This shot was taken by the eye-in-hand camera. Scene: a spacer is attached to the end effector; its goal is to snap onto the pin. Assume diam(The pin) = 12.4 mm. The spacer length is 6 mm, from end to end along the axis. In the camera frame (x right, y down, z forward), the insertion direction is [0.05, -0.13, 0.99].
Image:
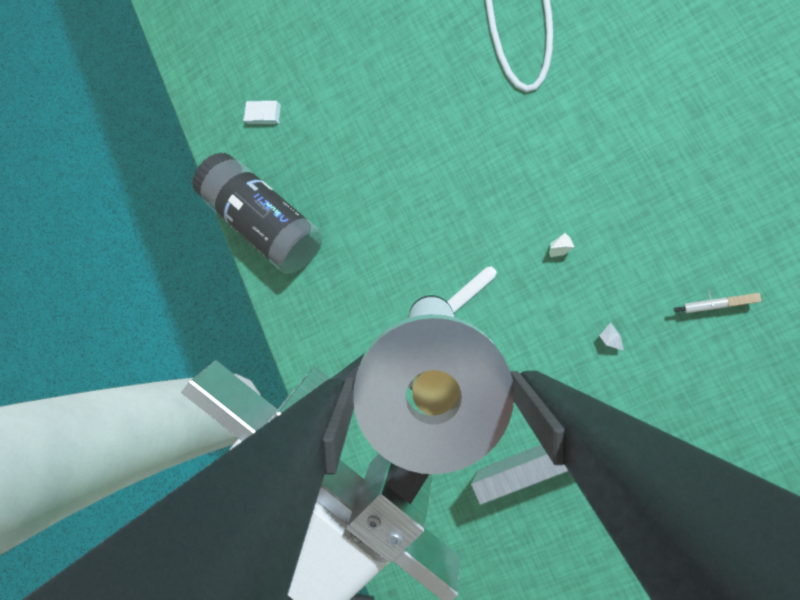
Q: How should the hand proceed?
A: Swing the spacer's back end 2 deg left, pivoting on its leading end. Shift the spacer 1.1 mm right and 2.8 mm away from the camera. Then guide it straight on.
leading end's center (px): (432, 389)
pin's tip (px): (436, 392)
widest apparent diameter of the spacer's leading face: 153 px
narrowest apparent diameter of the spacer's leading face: 148 px
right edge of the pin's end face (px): (461, 391)
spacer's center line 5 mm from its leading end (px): (433, 396)
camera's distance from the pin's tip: 13.8 cm
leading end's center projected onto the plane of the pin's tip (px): (431, 382)
